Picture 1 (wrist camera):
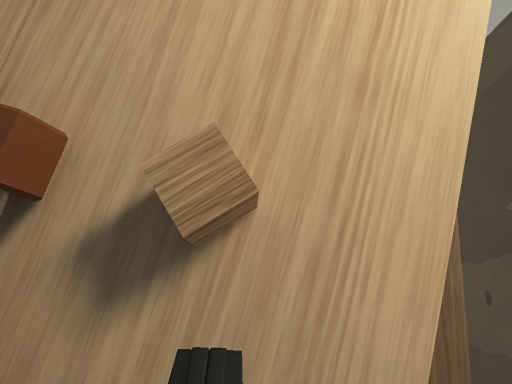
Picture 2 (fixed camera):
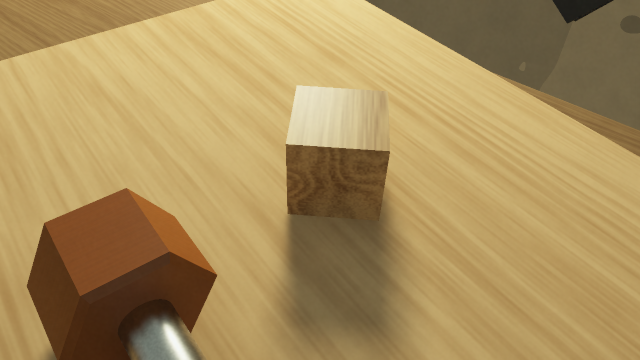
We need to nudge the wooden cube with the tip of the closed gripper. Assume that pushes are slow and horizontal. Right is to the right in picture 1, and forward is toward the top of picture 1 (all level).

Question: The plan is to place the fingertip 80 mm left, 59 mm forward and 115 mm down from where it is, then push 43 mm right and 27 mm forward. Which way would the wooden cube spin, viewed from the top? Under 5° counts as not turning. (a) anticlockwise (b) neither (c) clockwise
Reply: c
